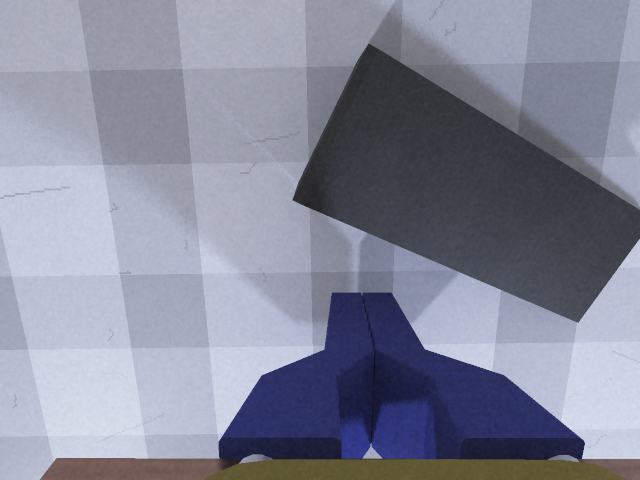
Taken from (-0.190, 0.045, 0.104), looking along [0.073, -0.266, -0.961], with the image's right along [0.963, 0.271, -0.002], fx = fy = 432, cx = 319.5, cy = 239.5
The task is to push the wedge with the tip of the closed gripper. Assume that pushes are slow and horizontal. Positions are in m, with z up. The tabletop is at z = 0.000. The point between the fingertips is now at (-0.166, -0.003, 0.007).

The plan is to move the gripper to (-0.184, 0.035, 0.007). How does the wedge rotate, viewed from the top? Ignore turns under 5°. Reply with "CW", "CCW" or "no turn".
CW
